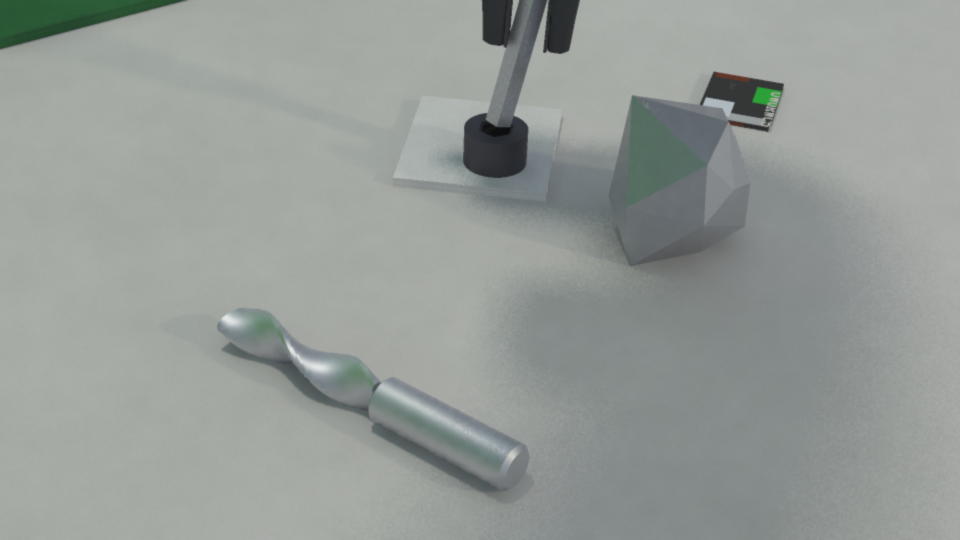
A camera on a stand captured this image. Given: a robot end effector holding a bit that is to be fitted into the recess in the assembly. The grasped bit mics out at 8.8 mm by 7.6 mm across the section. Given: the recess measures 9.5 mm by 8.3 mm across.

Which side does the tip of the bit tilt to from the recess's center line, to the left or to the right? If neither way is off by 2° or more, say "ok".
left

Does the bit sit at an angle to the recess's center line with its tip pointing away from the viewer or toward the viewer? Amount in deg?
1° away
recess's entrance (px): x=496, y=127
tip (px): x=498, y=121
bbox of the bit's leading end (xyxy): [487, 115, 509, 127]
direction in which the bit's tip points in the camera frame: [-0.24, 0.79, 0.57]
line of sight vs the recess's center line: 61°
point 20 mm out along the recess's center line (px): x=499, y=67
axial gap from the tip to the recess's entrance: 1.8 mm
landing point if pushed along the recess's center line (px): x=498, y=126
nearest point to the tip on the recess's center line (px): x=496, y=122
